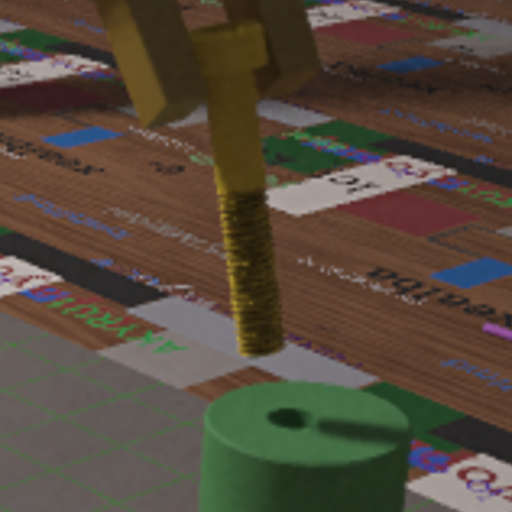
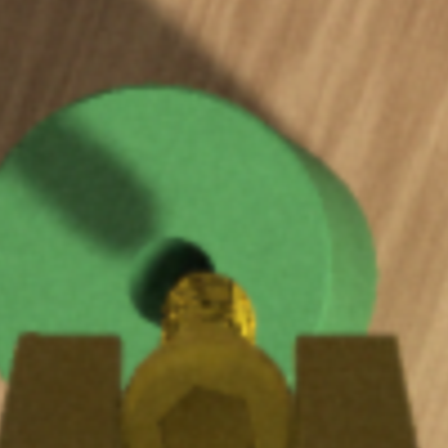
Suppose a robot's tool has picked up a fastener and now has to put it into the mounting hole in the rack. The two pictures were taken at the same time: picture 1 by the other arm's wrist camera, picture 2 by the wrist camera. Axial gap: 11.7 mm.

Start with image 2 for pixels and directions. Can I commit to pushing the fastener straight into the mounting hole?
Not yet. Tilt the fastener's back end 7° left and 9° up in the image, pivoting on its tip. Move the fastener 4.9 mm left and 2.9 mm up in the image. Then push it straight in.
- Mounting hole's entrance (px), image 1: [292, 418]
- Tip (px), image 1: [262, 350]
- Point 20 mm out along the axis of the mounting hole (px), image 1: [302, 303]
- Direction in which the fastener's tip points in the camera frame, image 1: [0.16, 0.91, 0.38]
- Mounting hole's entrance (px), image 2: [172, 283]
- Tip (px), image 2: [208, 315]
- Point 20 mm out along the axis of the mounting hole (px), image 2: [138, 280]
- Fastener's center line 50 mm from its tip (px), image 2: [207, 430]
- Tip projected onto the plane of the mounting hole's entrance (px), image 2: [225, 315]
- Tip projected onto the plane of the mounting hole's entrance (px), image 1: [257, 416]

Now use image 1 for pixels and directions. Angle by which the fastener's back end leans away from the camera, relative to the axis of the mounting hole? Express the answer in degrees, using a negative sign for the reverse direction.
4

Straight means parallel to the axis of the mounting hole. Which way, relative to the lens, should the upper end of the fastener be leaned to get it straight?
Toward the lens
